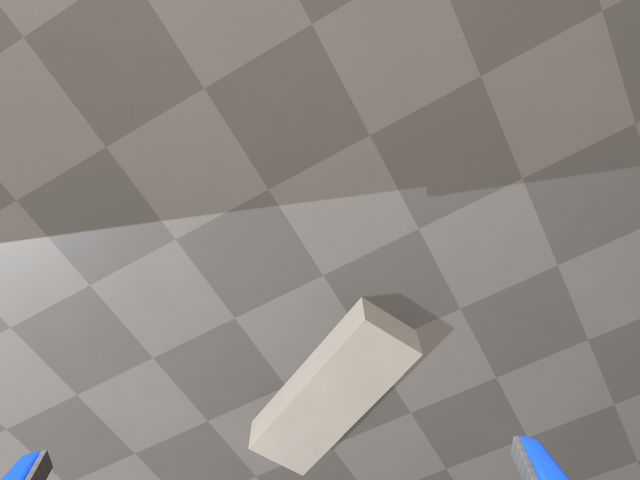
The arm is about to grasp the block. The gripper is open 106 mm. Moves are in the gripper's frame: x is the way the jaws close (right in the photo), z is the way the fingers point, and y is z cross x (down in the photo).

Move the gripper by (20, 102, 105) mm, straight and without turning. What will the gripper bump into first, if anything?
Nothing
